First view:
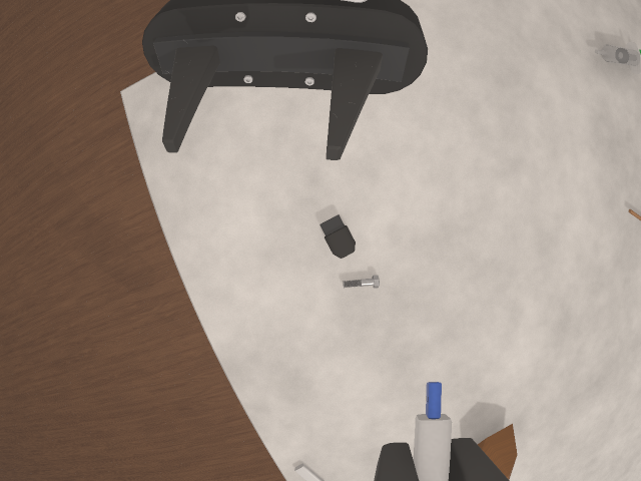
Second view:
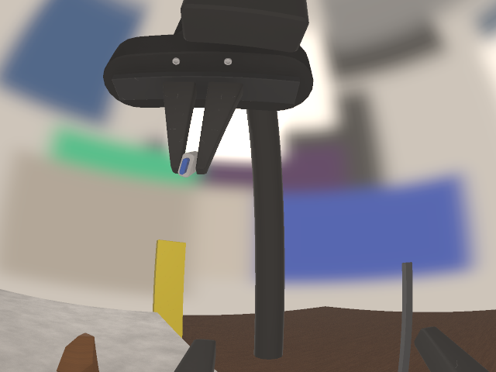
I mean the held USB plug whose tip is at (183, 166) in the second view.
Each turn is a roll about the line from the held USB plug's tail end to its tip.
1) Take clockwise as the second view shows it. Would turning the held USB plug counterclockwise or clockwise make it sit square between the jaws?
Counterclockwise

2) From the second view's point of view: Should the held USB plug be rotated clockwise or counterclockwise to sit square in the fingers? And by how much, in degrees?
15.6° counterclockwise
